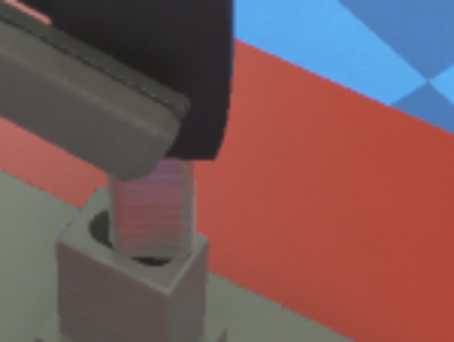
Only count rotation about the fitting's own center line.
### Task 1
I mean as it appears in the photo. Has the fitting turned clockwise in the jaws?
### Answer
No

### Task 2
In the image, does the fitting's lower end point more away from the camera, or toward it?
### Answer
Away

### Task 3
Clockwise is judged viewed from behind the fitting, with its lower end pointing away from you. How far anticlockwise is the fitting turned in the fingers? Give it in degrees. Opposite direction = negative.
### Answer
12
